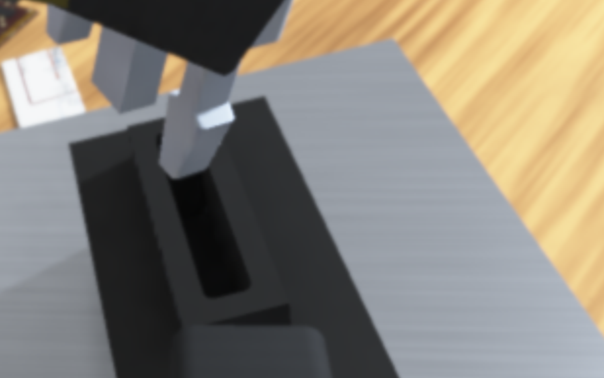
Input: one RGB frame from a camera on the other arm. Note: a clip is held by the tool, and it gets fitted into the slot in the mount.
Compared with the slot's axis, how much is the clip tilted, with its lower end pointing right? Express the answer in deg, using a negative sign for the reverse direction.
-20

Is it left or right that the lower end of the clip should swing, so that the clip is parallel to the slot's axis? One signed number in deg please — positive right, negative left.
+20

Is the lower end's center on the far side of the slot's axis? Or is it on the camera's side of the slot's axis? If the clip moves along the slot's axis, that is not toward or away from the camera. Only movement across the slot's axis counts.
Camera's side

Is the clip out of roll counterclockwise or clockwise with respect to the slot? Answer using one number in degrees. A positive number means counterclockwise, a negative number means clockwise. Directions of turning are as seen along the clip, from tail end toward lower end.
+23

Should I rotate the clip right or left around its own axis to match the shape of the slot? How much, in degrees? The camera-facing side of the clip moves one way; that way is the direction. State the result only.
Left, 23°
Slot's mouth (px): (198, 204)
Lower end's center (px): (122, 95)
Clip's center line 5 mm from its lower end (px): (128, 65)
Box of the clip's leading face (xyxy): [44, 23, 209, 179]
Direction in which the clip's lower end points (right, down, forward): [-0.21, 0.71, 0.67]
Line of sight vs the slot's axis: 46°
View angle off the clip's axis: 52°
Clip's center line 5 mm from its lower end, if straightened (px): (115, 65)
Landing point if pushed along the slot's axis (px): (149, 219)
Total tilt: 20°
